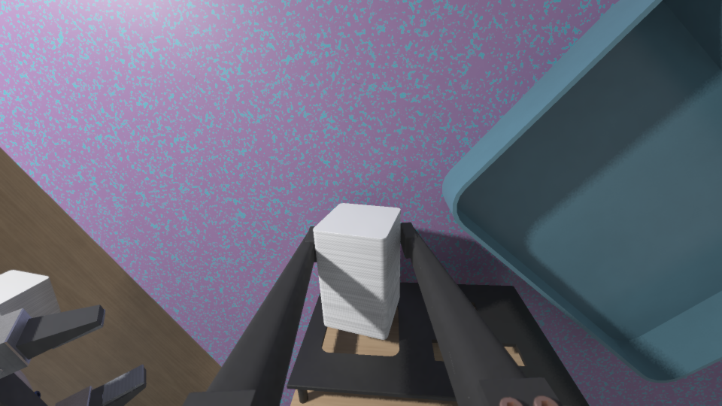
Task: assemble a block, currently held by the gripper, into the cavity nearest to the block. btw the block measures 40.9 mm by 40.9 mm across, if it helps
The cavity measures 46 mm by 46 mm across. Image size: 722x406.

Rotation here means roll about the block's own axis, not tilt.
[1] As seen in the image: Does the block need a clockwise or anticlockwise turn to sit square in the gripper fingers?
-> Anticlockwise
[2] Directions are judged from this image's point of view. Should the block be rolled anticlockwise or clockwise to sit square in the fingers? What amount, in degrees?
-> Anticlockwise, 20°
